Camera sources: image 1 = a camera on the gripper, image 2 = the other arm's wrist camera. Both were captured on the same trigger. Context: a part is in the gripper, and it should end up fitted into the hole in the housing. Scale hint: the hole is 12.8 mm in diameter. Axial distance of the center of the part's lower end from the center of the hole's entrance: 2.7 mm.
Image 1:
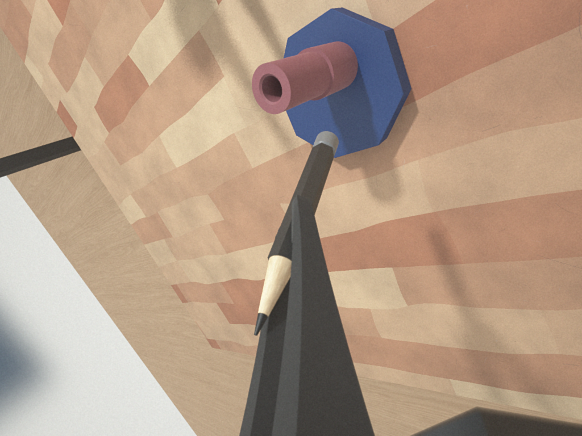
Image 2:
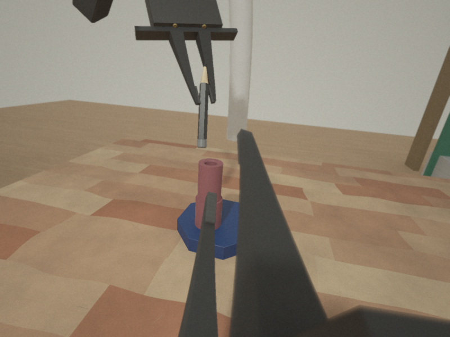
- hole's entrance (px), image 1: (270, 89)
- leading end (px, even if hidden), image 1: (327, 139)
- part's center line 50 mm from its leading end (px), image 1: (299, 216)
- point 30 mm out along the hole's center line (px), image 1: (229, 104)
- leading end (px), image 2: (201, 147)
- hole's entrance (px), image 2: (210, 162)
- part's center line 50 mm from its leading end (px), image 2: (203, 103)
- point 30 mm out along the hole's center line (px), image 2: (212, 133)
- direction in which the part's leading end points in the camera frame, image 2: [-0.04, 1.00, 0.00]
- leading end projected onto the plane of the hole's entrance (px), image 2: (201, 150)
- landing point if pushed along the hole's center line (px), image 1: (330, 137)
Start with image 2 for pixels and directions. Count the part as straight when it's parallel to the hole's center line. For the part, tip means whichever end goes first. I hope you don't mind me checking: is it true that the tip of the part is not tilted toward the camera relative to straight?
No
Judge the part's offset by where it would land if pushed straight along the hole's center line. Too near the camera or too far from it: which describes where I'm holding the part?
Too far from it.
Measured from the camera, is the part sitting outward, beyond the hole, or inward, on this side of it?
Outward
